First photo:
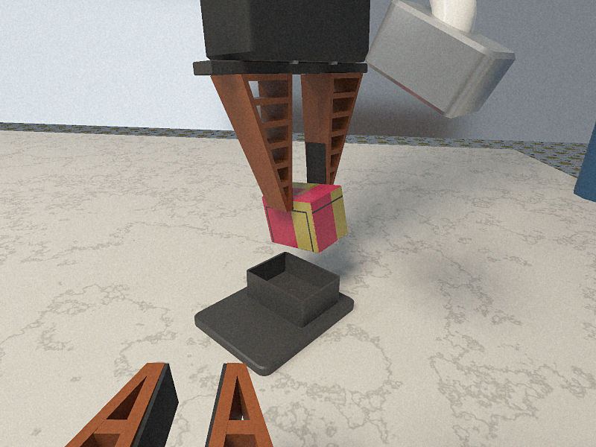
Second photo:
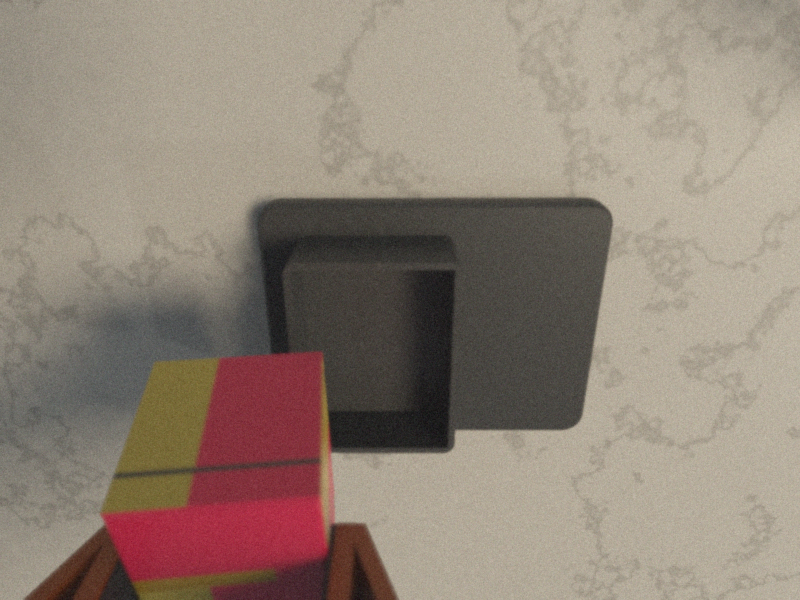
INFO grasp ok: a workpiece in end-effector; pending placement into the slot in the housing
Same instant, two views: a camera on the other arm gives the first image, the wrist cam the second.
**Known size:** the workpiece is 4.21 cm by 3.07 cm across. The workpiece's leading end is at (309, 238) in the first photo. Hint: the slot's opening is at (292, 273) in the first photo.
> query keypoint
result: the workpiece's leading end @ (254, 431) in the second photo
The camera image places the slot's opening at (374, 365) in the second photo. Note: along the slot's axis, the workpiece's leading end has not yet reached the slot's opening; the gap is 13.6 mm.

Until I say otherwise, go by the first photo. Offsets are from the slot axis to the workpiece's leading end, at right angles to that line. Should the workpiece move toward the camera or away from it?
toward
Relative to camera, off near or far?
Far
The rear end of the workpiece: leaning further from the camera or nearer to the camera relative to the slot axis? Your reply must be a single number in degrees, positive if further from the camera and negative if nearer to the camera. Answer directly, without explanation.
2
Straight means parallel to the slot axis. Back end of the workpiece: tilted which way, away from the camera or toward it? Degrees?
Away from the camera, 2°
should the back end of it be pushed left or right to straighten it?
right
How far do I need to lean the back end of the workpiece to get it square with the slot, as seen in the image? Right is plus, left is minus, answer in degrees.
12°
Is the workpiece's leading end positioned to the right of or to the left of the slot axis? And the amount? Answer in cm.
1.00 cm right
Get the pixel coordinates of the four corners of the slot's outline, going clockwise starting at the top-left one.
(248, 270), (285, 252), (338, 277), (302, 300)
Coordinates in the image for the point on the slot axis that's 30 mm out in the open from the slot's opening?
(293, 230)
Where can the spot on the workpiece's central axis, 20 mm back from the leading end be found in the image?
(304, 210)
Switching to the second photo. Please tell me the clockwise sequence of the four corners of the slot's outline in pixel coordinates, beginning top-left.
(289, 270), (455, 270), (448, 448), (304, 447)
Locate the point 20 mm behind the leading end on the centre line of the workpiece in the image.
(244, 515)
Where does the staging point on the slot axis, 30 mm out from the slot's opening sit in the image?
(367, 453)
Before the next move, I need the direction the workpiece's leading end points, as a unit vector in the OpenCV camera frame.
[-0.10, -0.57, 0.82]
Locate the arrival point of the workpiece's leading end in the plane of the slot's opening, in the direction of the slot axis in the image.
(268, 395)
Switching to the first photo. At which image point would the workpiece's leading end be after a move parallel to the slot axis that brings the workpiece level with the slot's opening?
(308, 256)
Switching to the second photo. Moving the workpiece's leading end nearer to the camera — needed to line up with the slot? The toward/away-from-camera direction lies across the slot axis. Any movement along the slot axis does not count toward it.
yes
